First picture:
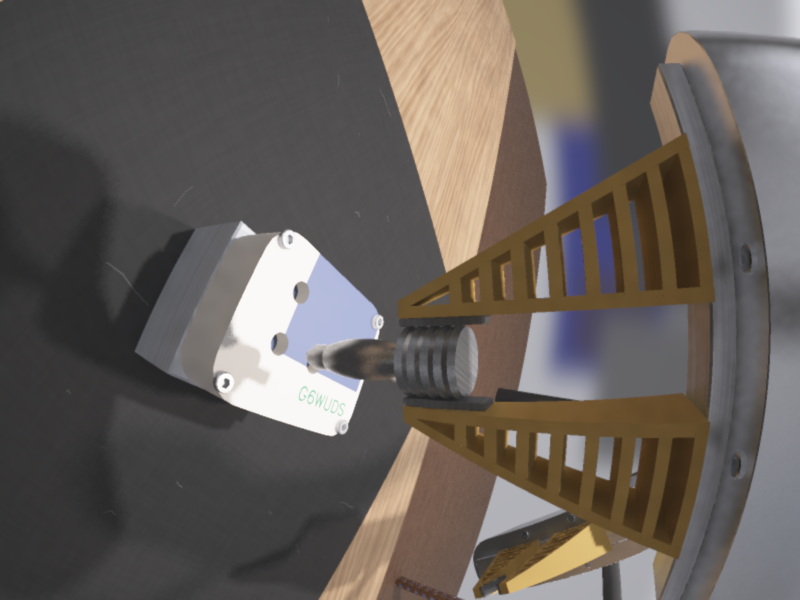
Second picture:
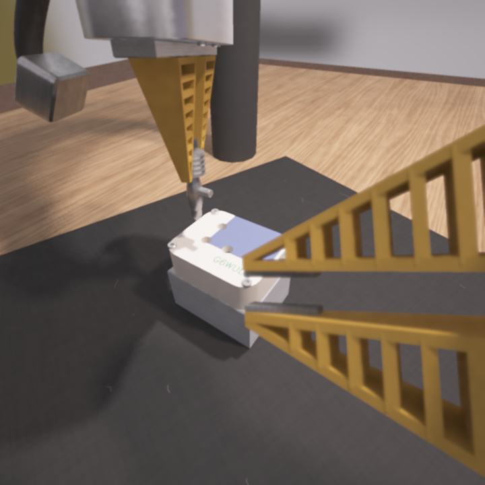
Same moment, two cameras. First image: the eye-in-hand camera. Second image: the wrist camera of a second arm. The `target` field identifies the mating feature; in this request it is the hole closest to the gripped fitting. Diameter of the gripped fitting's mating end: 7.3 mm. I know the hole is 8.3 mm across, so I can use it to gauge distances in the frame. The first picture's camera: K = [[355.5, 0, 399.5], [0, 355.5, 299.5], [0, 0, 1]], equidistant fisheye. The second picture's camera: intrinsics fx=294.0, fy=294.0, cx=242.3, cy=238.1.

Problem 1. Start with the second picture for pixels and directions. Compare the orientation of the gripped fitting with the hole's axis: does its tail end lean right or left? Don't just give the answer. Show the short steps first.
Tip at (197, 219)
30 mm back along its center line: (193, 179)
If it were straight, that would be at (191, 182)
The difference has a component of 2.2 px right
At about 1.54 px/mm, that's 2.2 / 1.54 = 1.4 mm
Its tail end leans asin(1.4 / 30) = 3° that way, so its tip points left
=> right
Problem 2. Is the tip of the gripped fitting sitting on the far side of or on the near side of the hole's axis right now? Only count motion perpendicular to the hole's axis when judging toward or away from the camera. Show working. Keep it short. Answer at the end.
The second picture: tip at (197, 219), hole at (206, 239)
The first picture: tip at (309, 356), hole at (279, 344)
Let g be the gap along the axis, d the offset away from the second picture's camera, and s the offset to the right in the second picture
s ≈ -4.5 mm
In the second picture it looks 15.4 mm out along the axis: 0.77 g + 0.64 d + 0.01 s = 15.4
In the first picture it looks 9.5 mm out along the axis: 0.67 g - 0.41 d + 0.63 s = 9.5
Solving: g = 19.1 mm, d = 1.1 mm
=> far side
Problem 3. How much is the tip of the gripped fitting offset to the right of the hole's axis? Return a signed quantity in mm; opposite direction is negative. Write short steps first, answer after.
Tip at (197, 219), hole at (206, 239)
Gap along the axis ≈ 19.2 mm
Pushed straight in, it lands at (200, 239)
Its miss has a component of 6.0 px left
Scale that way ≈ 1.33 px/mm
Offset = 6.0 / 1.33 = 4.5 mm
=> -4.5
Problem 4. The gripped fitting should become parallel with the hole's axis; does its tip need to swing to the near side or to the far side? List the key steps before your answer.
Tip at (197, 219)
30 mm back along its center line: (193, 179)
If it were straight, that would be at (191, 182)
The difference has a component of 2.8 px to the far side
At about 0.74 px/mm, that's 2.8 / 0.74 = 3.8 mm
Its tail end leans asin(3.8 / 30) = 7° that way, so its tip points to the near side
=> far side
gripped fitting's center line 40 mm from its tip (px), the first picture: (432, 361)
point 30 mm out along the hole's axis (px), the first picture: (347, 360)
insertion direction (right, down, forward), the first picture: [-0.86, -0.08, 0.50]
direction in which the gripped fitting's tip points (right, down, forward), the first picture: [-0.87, 0.06, 0.50]
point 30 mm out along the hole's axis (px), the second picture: (202, 206)
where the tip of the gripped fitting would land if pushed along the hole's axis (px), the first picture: (269, 346)
